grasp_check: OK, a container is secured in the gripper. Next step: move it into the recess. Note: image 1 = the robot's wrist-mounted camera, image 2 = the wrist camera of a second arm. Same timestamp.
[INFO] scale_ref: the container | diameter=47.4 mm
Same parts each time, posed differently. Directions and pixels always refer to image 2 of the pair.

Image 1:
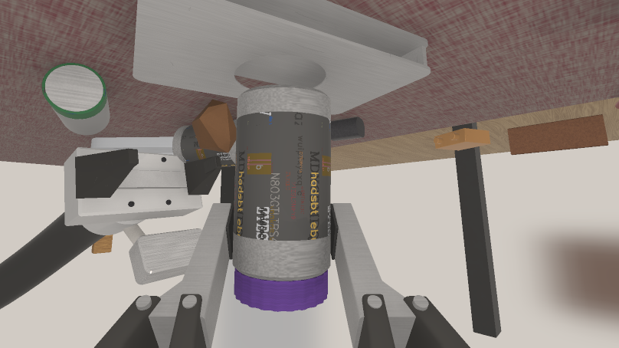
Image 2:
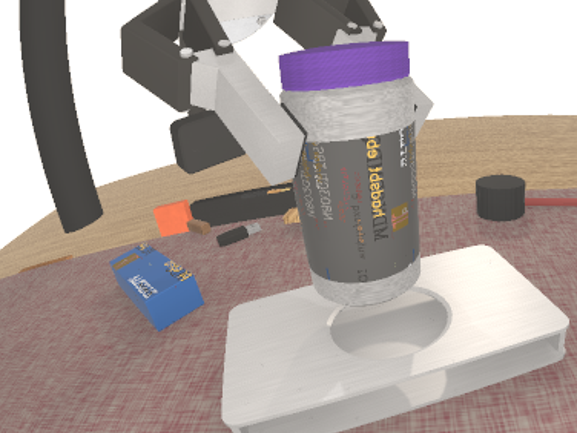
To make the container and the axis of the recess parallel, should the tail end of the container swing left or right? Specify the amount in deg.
2 deg left
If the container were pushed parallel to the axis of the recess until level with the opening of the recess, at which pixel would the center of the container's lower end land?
x=372, y=306
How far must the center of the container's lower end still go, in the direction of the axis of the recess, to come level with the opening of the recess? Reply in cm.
1.60 cm

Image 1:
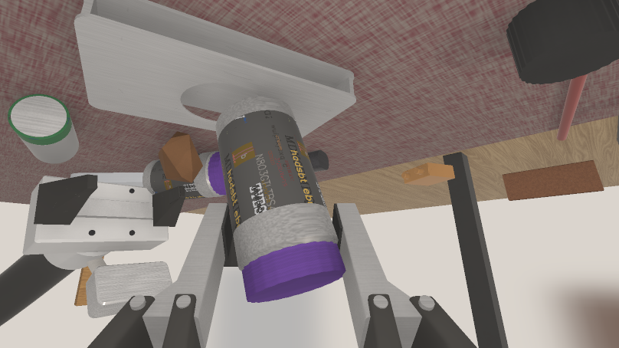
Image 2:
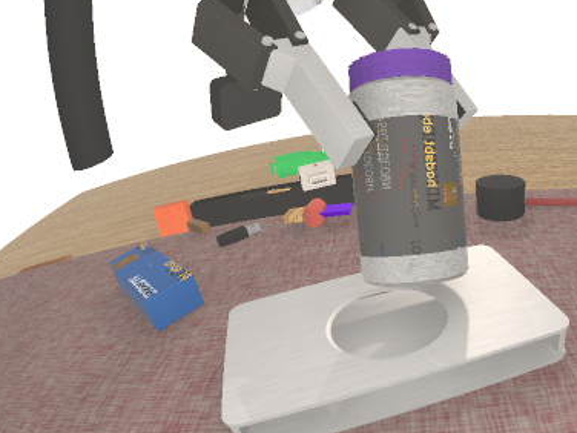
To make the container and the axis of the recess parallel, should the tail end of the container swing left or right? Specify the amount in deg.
2 deg left
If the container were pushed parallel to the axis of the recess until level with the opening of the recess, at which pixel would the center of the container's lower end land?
x=418, y=297
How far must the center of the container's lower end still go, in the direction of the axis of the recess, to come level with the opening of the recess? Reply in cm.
1.09 cm

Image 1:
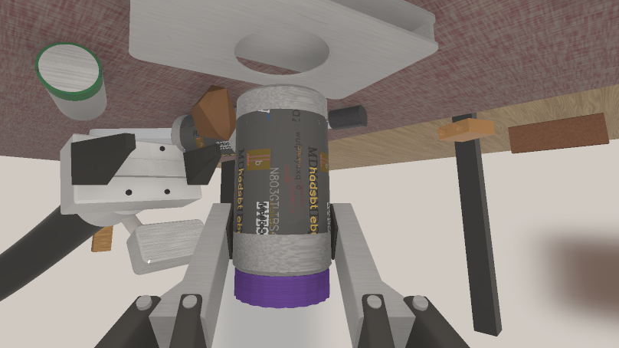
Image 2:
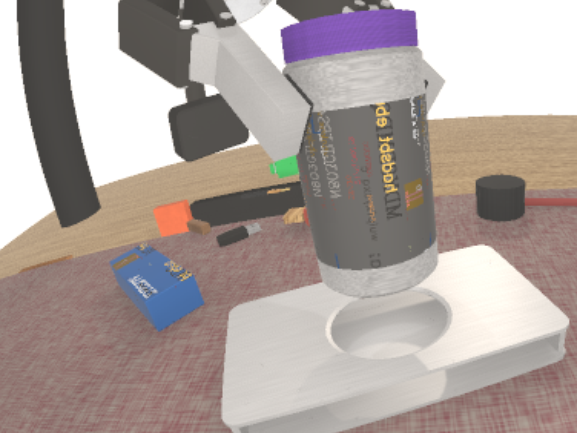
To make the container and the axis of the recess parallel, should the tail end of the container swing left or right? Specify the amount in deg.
0 deg
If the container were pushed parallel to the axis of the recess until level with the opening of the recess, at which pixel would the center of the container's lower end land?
x=388, y=318
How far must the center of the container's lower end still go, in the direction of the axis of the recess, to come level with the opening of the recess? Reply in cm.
2.47 cm

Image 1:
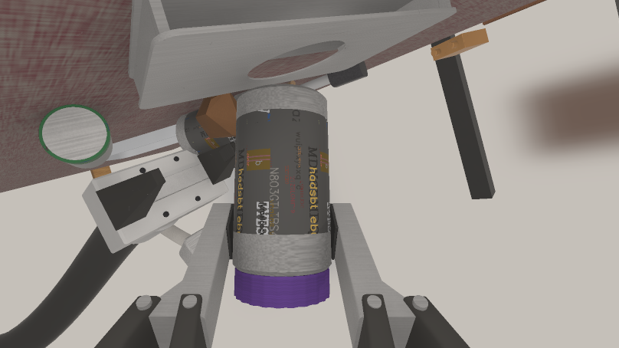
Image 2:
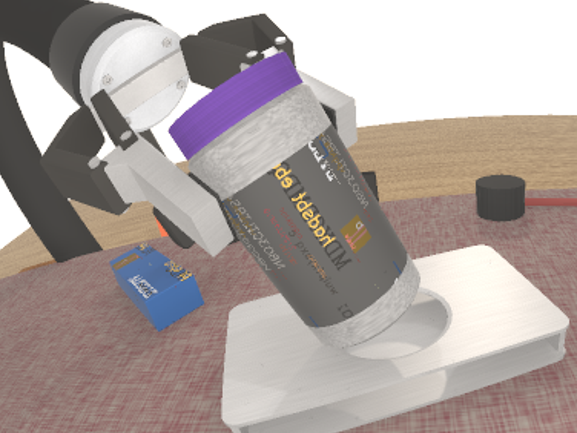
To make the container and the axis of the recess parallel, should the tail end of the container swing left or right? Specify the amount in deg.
21 deg right
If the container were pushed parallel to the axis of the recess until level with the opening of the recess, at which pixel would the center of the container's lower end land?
x=374, y=336
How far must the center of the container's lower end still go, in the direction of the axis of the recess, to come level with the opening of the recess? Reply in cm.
1.51 cm
